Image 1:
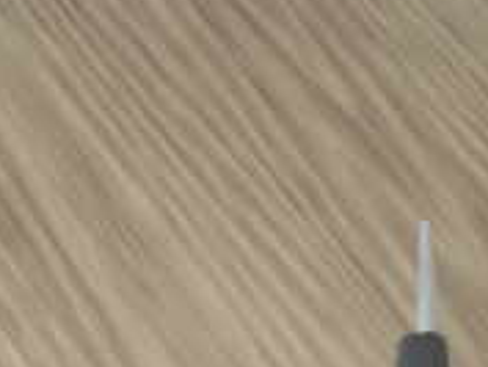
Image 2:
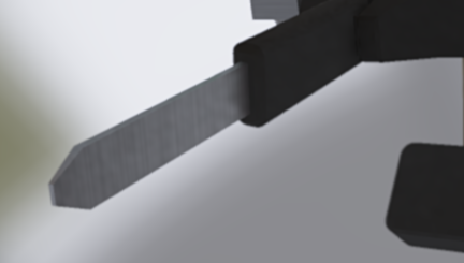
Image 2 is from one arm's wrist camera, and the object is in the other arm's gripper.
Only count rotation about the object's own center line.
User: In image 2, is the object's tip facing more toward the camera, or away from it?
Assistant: Toward
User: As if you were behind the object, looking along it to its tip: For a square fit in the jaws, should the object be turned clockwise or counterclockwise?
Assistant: Clockwise
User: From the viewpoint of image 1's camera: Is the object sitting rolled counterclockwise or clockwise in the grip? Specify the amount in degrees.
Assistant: Counterclockwise, 7 degrees
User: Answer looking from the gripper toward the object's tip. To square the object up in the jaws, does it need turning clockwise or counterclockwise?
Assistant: Clockwise
